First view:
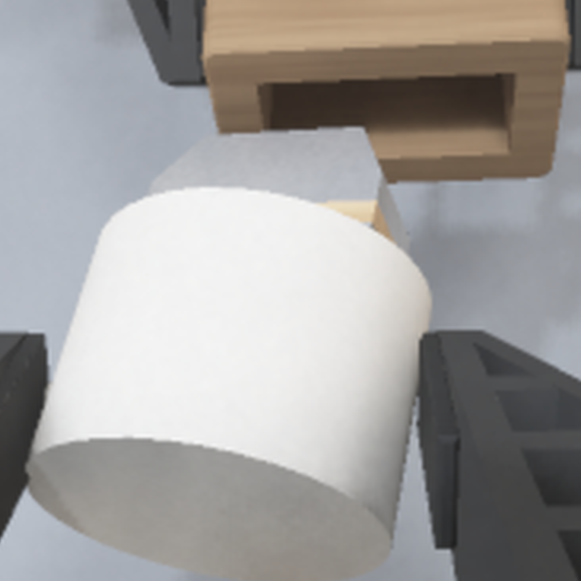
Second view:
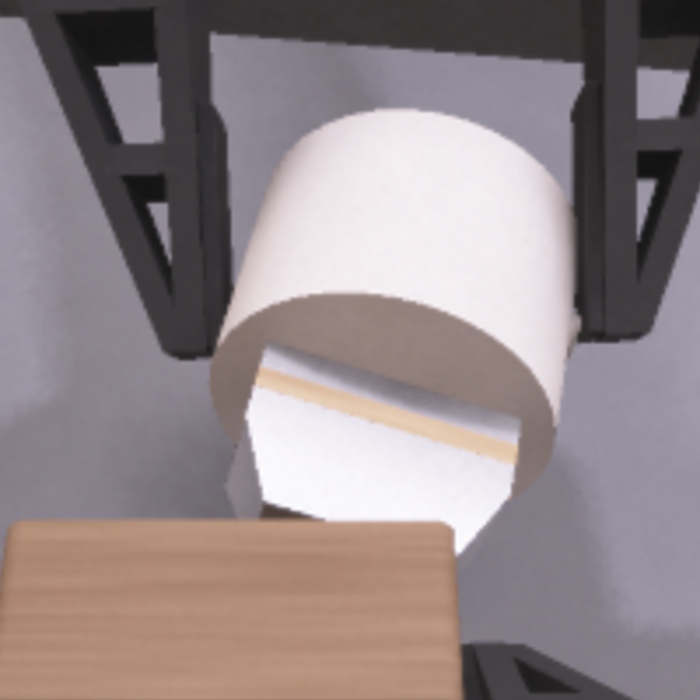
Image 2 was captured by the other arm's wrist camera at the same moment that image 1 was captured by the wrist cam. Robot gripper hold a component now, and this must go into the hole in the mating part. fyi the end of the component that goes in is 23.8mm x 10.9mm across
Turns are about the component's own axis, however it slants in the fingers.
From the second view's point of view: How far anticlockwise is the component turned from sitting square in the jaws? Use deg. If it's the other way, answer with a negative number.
-17

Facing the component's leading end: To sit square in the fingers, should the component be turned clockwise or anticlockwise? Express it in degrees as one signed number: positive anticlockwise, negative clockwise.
+17

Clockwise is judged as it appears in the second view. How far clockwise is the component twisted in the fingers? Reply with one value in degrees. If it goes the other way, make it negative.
+17

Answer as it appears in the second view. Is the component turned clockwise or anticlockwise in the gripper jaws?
clockwise
